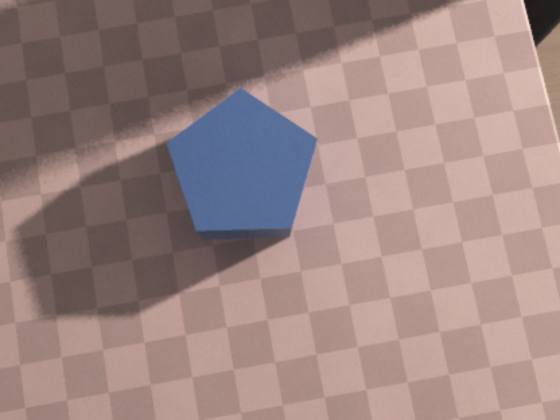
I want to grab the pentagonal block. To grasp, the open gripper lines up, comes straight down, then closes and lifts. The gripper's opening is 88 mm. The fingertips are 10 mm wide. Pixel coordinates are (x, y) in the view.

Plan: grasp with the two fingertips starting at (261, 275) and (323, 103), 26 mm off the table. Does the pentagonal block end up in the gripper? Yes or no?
Yes
